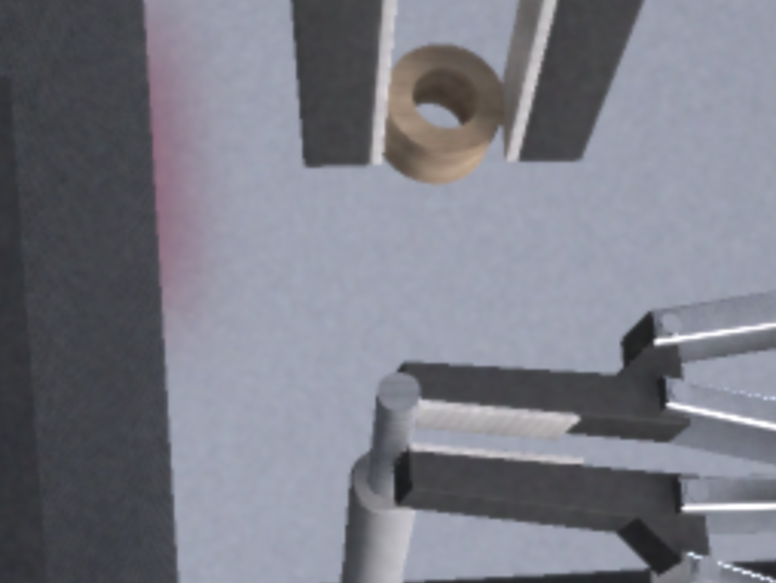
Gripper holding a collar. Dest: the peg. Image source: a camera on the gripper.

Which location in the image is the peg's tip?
(398, 391)
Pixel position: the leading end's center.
(430, 132)
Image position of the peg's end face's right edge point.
(420, 394)
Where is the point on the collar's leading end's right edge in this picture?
(487, 144)
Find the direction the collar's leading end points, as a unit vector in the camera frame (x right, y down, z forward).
[-0.11, 0.26, 0.96]
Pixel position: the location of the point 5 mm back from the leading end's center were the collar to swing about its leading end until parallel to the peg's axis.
(434, 106)
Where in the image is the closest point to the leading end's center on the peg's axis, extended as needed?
(436, 136)
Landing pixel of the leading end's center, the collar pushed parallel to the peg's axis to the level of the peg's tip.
(394, 388)
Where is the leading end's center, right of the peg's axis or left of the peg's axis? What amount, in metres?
left, 0.0008 m
